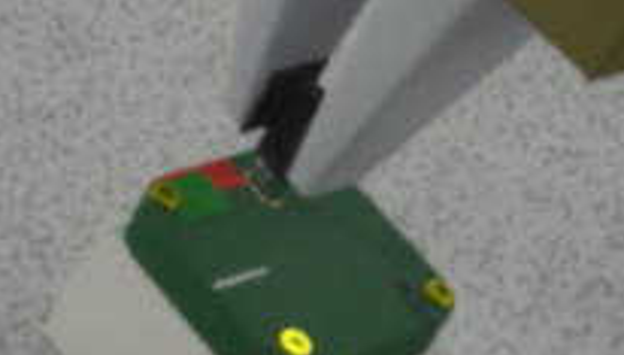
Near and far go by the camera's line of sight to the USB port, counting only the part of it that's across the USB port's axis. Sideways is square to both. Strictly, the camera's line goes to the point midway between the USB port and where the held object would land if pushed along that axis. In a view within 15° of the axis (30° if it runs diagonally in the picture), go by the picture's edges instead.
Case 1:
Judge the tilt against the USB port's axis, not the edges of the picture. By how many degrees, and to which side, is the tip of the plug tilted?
2° to the left
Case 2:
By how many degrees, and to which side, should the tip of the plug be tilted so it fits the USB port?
2° to the right
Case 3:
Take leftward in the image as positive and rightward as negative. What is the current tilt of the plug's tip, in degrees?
2°
